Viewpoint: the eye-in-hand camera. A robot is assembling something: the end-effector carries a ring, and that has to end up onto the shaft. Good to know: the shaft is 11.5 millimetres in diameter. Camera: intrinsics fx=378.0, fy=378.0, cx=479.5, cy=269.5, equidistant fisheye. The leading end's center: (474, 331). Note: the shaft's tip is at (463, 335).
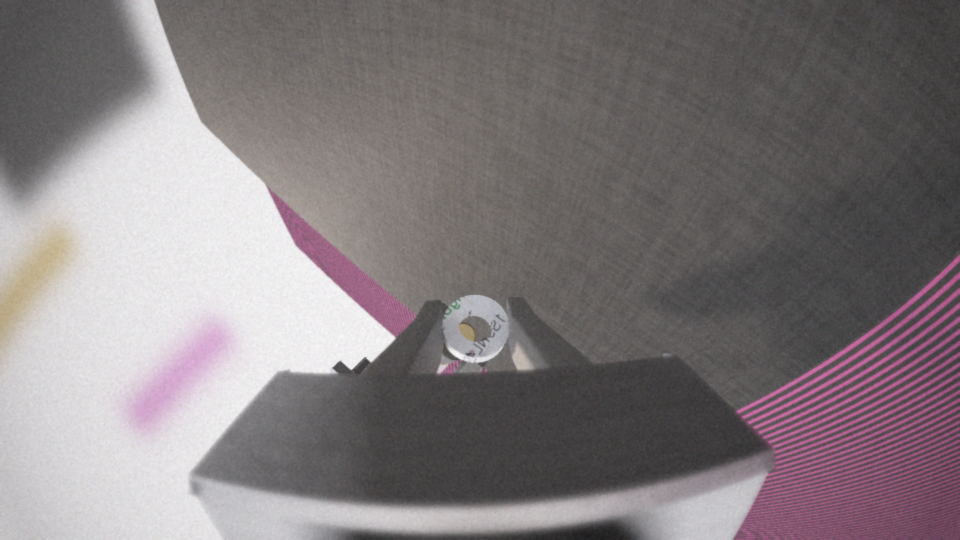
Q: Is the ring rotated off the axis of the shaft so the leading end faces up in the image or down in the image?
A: Down
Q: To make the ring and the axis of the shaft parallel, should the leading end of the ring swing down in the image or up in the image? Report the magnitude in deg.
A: 13 deg up
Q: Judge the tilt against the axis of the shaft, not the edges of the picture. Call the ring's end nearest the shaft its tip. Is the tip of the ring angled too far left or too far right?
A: Too far right
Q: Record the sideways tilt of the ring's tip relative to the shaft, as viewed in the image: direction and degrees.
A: Right, 5°
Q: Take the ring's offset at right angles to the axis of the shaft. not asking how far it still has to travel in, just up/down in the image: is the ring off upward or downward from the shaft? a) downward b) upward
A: b
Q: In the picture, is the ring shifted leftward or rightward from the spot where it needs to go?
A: It's shifted rightward.
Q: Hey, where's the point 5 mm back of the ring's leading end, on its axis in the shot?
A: (475, 327)
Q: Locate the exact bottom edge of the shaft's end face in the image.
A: (463, 347)
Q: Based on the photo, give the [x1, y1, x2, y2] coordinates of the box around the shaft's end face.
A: [451, 324, 474, 347]
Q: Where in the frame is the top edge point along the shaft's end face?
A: (463, 324)
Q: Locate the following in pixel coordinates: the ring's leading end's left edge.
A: (442, 331)
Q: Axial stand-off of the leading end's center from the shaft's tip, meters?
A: Can't tell exactly when looking along the axis: about 0.0000 to 0.0110 m. A look from the side would settle it.
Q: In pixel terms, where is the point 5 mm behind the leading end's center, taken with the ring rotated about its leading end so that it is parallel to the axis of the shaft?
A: (476, 330)
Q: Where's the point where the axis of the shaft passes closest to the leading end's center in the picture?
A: (464, 334)
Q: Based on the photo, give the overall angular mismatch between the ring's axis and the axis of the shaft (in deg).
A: 14
